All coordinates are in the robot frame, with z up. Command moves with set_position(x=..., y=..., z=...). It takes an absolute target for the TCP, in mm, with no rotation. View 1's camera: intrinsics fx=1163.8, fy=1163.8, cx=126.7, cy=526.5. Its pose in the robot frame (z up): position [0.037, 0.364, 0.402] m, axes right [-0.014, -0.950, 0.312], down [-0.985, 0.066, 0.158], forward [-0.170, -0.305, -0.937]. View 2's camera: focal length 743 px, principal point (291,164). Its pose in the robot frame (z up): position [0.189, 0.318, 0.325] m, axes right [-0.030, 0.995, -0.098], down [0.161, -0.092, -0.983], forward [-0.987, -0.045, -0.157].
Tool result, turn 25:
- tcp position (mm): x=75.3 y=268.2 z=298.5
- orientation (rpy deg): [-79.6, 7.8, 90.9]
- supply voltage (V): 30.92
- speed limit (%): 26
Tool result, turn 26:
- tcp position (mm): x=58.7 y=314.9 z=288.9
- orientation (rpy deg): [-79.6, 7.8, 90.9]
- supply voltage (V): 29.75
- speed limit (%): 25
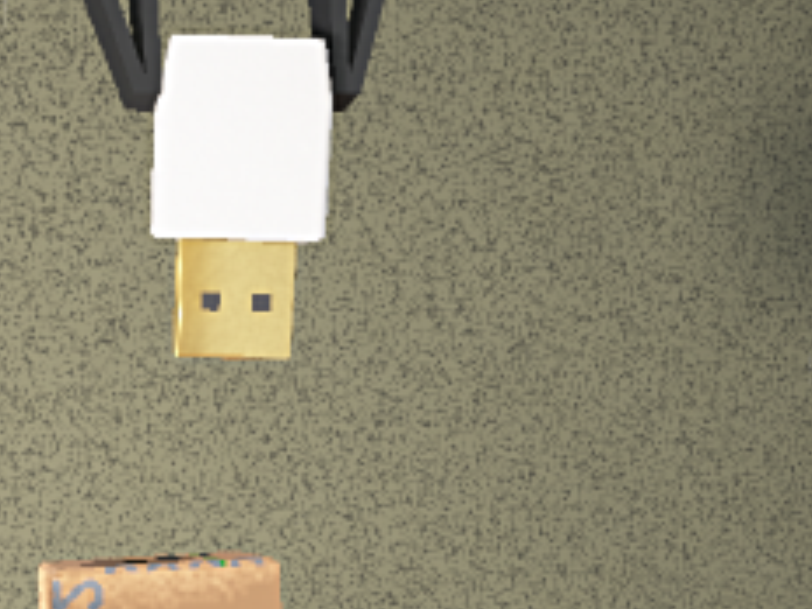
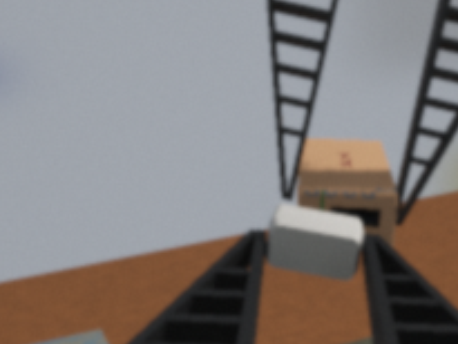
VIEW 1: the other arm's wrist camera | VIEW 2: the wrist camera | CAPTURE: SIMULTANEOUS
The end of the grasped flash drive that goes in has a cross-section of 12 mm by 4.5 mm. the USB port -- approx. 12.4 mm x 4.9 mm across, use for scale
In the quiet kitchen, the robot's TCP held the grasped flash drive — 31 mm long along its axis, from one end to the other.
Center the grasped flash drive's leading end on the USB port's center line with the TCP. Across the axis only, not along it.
set_position(x=57.7, y=323.5, z=280.6)
